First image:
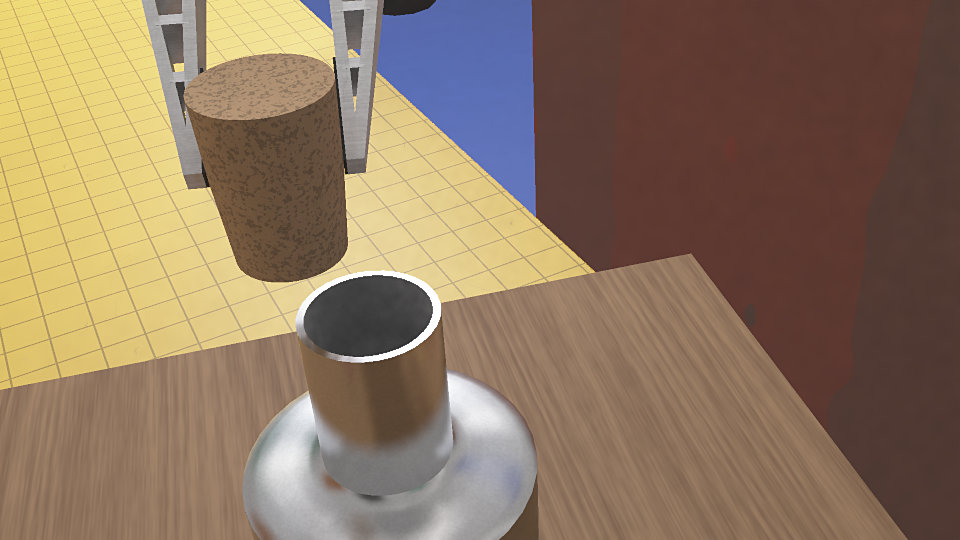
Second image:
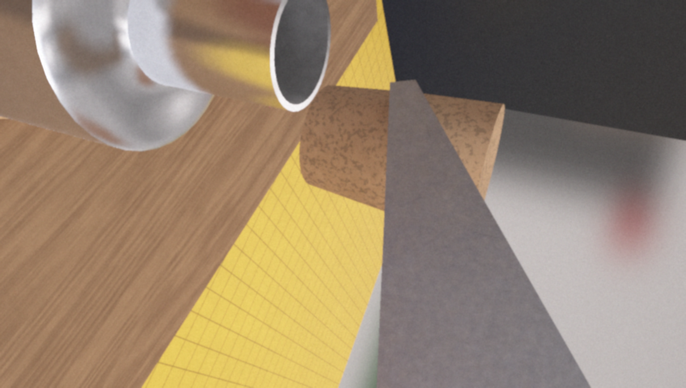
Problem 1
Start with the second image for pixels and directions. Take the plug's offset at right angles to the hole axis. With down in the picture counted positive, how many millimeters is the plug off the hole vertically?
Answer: 21.7 mm
